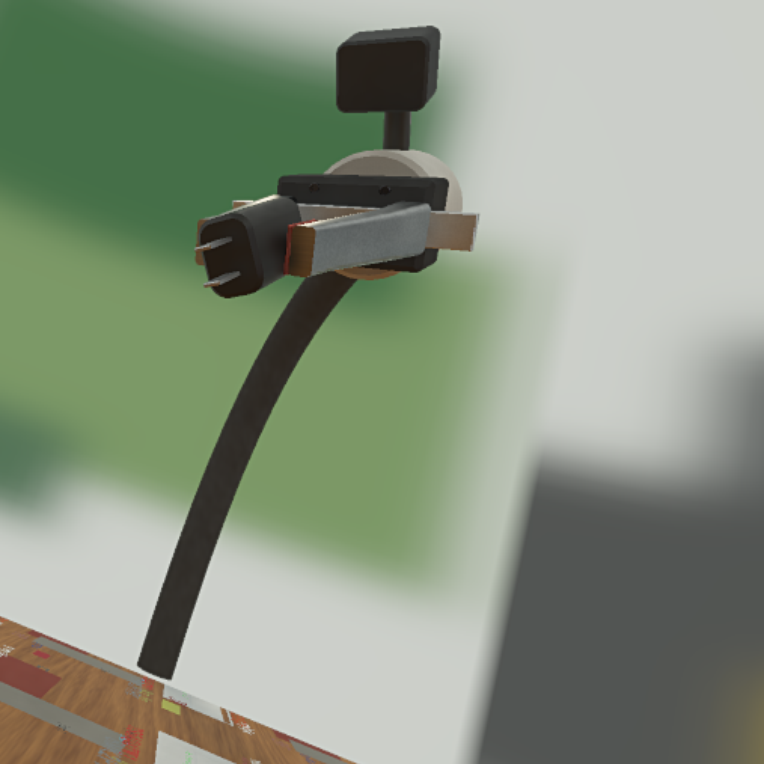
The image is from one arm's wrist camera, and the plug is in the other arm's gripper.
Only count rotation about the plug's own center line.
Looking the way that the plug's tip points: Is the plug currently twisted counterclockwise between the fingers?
No
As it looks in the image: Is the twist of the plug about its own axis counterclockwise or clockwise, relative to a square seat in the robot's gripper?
Counterclockwise
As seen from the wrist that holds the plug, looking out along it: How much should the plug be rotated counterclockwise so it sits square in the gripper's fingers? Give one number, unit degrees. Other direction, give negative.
18
